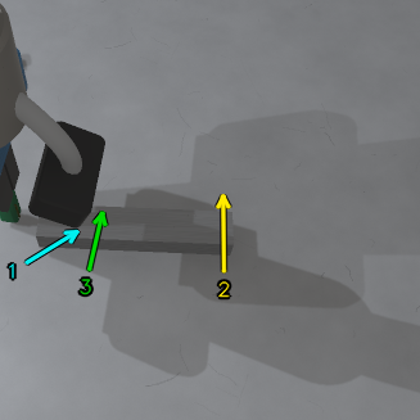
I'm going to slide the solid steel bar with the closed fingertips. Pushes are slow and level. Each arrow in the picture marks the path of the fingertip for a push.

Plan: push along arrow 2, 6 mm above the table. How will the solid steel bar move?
It slides, and turns counterclockwise by about 30° (seen from above).
